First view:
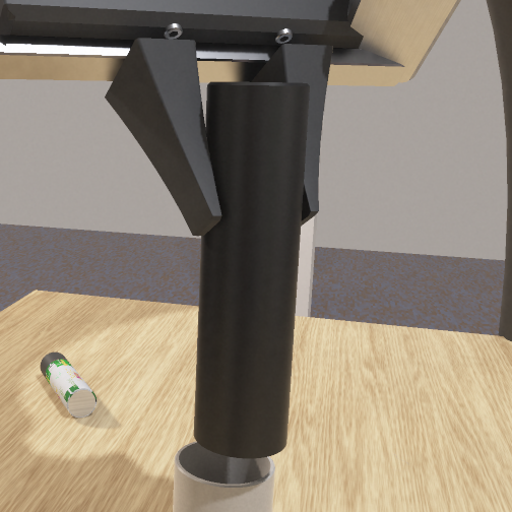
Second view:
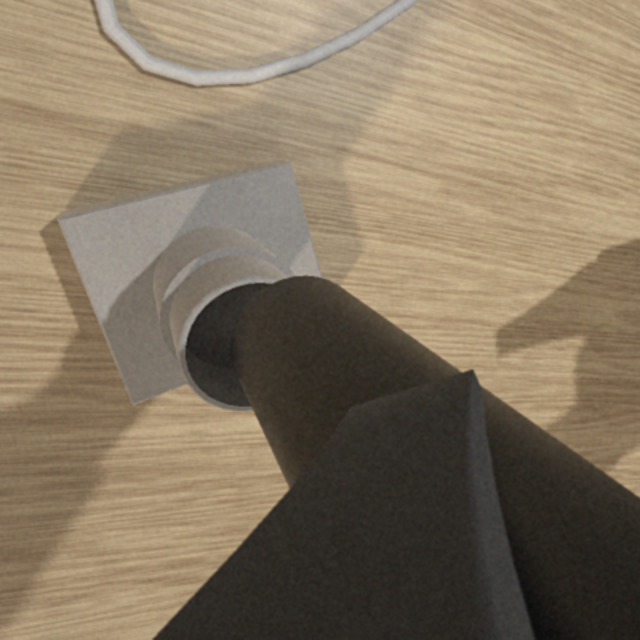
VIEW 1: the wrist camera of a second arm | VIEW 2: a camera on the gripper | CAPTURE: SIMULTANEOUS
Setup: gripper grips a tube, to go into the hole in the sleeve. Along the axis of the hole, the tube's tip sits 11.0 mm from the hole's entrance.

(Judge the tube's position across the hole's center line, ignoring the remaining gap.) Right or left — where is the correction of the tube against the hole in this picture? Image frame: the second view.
Left
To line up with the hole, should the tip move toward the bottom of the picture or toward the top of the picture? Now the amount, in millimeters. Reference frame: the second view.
Down, 3.4 mm
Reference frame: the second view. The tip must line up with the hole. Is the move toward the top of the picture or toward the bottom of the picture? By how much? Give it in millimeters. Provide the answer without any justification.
Down, 3.4 mm
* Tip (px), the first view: [239, 436]
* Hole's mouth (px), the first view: [224, 460]
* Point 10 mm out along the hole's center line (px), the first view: [225, 429]
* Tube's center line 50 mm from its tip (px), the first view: [248, 263]
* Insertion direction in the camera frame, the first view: [-0.02, 0.98, 0.19]
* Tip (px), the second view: [300, 340]
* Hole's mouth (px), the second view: [255, 345]
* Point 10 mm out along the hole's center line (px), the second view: [265, 361]
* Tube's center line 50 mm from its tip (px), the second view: [404, 462]
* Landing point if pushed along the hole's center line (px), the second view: [287, 324]
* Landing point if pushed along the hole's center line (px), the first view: [237, 472]
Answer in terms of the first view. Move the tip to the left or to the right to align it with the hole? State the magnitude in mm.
Left, 4.0 mm
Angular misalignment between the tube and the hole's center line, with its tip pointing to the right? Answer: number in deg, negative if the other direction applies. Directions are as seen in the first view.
0
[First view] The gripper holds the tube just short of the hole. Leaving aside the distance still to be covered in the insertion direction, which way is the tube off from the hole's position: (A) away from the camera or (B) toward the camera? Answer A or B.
B
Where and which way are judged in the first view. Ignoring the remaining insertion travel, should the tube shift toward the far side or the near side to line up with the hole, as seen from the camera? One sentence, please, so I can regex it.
It should shift toward the far side.
